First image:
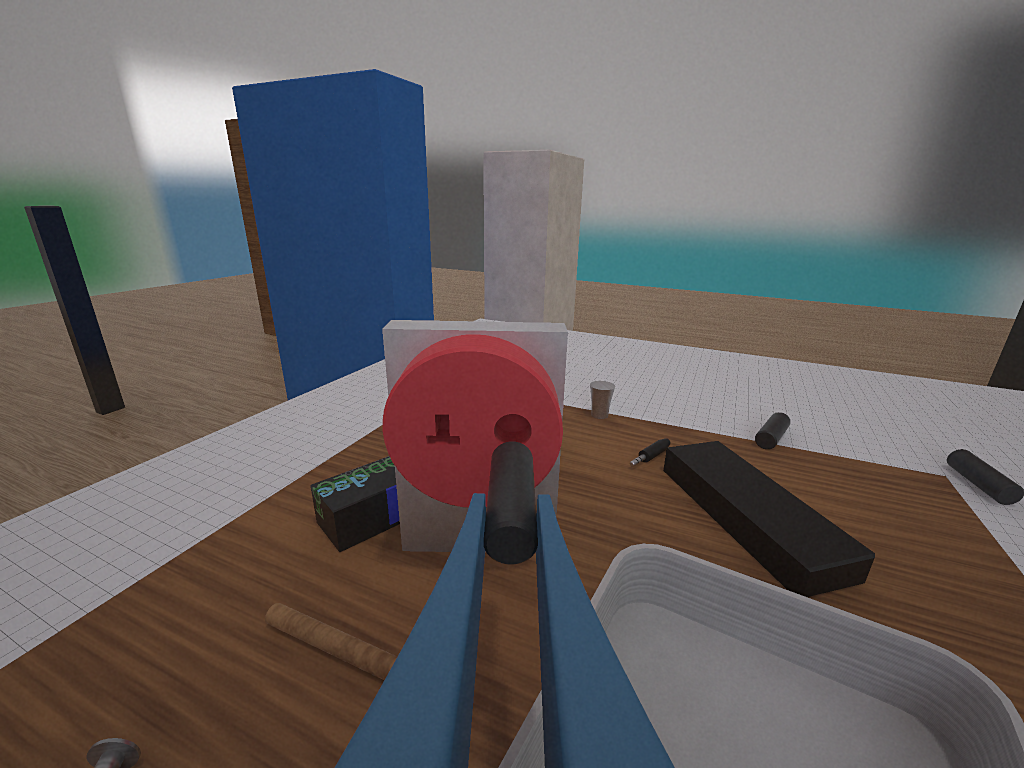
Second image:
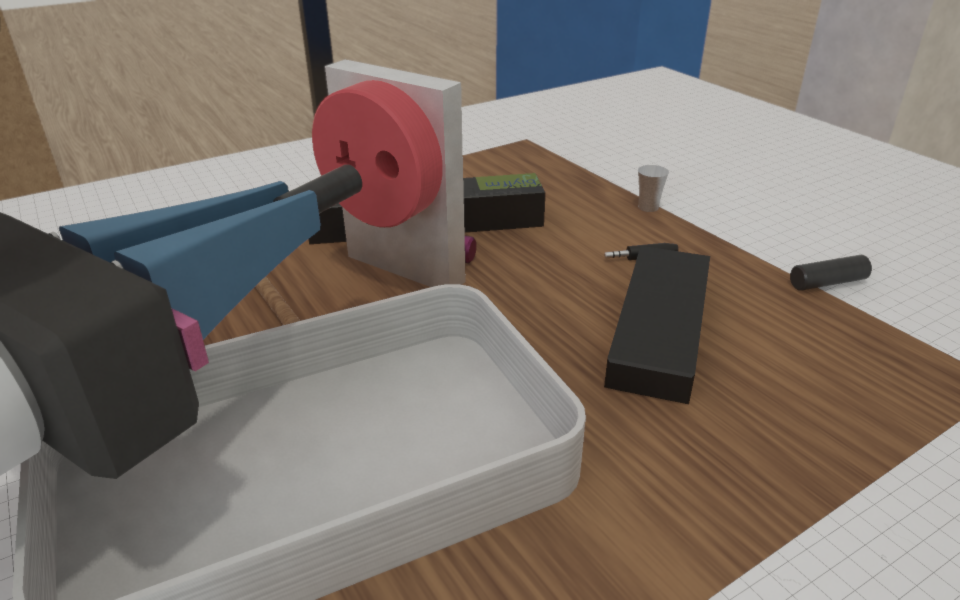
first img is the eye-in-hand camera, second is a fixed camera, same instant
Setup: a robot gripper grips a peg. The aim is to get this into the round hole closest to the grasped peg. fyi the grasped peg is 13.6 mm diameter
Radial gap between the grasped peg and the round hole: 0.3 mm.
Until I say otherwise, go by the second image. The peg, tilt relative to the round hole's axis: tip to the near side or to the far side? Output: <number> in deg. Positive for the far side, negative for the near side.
0

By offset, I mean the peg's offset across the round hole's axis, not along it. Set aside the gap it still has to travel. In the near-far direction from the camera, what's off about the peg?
It's too near the camera.

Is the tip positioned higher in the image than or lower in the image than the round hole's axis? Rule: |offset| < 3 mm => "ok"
ok

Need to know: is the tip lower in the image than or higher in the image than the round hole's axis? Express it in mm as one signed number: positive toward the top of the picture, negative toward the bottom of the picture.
+1.9
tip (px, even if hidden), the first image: [512, 458]
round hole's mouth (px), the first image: [512, 431]
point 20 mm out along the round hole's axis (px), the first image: [512, 458]
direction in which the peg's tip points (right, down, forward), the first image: [0.01, -0.37, 0.93]
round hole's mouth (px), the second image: [387, 165]
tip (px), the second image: [352, 178]
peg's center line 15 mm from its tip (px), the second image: [328, 190]
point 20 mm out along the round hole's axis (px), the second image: [358, 180]
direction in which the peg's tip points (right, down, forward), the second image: [0.56, -0.46, 0.69]
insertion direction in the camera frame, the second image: [0.56, -0.46, 0.69]
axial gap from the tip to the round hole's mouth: 23.6 mm
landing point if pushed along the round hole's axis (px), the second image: [386, 160]
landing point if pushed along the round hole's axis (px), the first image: [512, 425]
